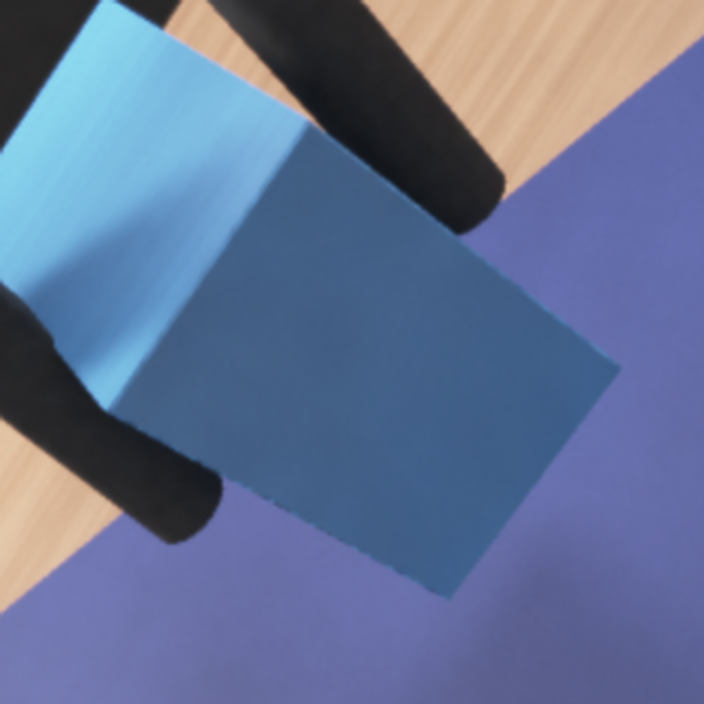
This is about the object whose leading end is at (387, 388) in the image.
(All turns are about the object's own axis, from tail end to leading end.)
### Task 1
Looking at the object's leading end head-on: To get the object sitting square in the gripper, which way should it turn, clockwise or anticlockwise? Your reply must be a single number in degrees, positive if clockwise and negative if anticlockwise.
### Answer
9

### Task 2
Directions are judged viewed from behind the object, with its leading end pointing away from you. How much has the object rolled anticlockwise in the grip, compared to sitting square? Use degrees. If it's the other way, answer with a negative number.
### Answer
-9

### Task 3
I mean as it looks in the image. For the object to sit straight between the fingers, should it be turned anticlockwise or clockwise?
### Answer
Clockwise

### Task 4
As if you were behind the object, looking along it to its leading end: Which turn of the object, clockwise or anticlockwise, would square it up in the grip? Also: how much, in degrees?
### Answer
Anticlockwise, 9 deg
